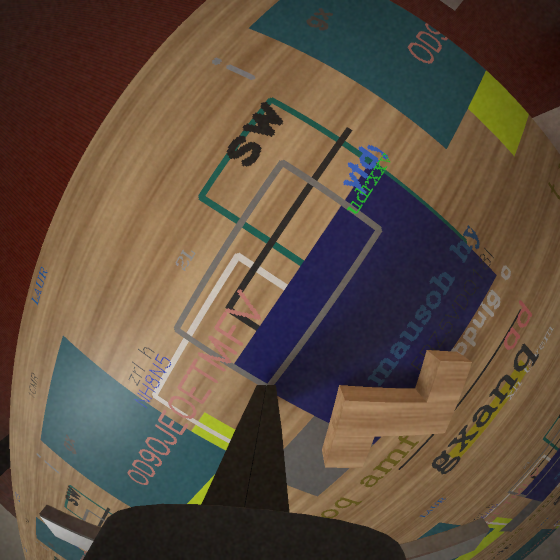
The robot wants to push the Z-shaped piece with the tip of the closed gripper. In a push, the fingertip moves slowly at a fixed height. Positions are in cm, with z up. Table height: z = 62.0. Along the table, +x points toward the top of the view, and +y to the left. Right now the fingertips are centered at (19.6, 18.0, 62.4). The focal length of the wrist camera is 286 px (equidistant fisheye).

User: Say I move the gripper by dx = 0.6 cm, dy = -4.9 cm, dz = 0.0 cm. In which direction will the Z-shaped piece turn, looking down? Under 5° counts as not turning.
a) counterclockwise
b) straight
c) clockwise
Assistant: c

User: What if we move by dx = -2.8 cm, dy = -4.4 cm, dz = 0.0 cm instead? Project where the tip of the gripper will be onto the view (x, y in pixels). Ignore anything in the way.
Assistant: (342, 434)

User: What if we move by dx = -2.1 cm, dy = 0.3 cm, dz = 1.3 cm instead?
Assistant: (260, 442)
